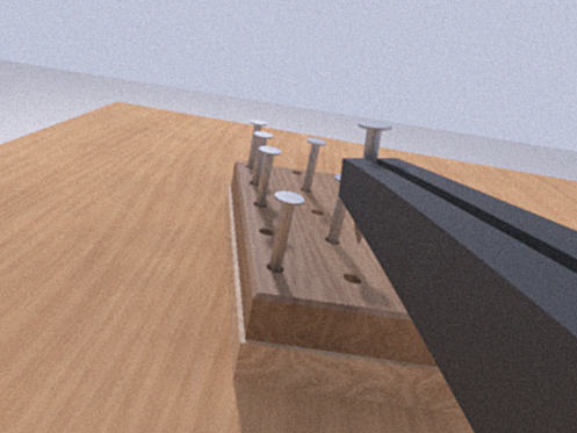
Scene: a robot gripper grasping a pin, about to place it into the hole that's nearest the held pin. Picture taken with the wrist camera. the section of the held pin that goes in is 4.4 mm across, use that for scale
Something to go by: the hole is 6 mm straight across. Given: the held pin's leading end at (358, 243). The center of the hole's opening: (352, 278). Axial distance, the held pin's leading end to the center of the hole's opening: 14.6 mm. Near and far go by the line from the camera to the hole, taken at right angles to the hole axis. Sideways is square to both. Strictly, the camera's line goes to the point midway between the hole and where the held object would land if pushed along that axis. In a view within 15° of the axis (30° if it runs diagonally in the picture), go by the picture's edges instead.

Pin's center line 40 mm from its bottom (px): (374, 129)
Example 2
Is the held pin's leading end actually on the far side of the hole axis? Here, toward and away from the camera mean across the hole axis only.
No
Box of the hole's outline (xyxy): [343, 273, 361, 283]
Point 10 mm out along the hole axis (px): (359, 253)
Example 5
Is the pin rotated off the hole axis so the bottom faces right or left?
Right
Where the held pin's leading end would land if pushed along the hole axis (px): (348, 280)
